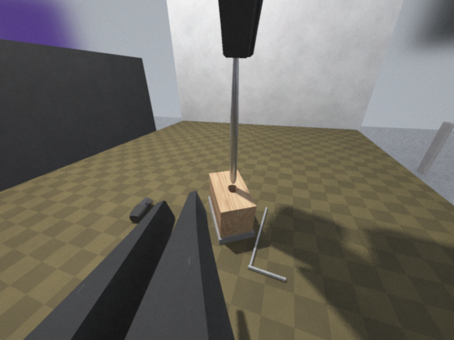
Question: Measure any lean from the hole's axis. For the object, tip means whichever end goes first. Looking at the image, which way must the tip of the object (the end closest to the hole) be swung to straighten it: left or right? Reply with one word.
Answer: left
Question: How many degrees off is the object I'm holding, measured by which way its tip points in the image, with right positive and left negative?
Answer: 2°
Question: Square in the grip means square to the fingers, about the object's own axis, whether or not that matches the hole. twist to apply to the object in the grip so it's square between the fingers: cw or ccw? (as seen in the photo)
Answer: cw
